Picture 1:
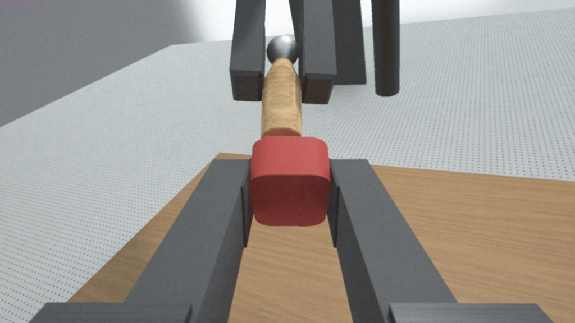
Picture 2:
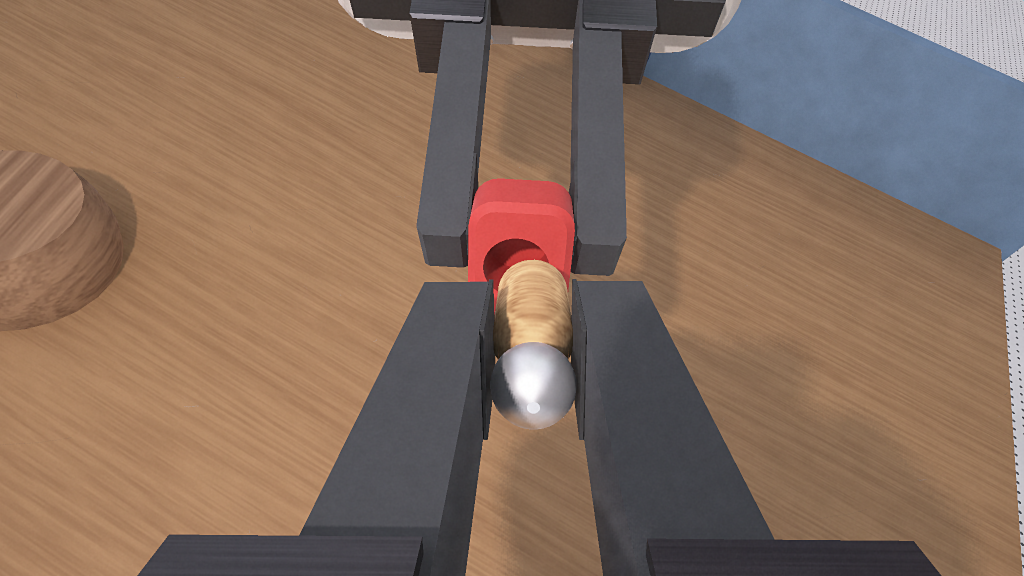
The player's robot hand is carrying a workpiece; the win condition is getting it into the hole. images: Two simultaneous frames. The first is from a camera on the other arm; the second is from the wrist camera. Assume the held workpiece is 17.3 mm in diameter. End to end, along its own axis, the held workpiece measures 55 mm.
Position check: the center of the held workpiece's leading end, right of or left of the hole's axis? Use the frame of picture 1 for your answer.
left
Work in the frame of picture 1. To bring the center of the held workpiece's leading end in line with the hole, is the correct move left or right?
right
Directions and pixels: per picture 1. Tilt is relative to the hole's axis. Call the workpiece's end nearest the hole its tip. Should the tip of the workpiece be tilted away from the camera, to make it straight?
No
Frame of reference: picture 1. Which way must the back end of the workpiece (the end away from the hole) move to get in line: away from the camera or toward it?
Away from the camera
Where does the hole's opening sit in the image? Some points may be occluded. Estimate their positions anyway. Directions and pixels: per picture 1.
[292, 163]
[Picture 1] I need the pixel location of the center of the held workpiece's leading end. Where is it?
[281, 139]
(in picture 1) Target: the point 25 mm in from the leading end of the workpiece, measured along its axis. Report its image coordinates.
[282, 90]
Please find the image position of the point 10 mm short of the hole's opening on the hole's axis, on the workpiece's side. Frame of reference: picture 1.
[292, 143]
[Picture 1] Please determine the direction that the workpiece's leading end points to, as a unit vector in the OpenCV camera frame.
[-0.01, 0.90, -0.44]
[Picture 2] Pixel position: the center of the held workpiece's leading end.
[532, 291]
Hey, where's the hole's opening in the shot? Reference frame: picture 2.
[516, 268]
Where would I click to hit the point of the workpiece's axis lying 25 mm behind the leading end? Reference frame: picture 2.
[532, 333]
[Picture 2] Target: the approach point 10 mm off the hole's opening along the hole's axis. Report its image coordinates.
[515, 287]
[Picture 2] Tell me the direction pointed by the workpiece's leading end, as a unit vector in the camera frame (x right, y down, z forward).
[0.03, -0.35, 0.94]
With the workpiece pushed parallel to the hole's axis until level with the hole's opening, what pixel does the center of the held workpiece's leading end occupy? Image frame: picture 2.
[532, 268]
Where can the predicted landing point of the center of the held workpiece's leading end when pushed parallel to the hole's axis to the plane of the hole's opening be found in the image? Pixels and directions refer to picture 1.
[280, 162]
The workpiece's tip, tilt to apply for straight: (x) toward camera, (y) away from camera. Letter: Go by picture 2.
x
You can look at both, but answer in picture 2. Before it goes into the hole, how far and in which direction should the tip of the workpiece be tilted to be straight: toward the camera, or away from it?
11° toward the camera
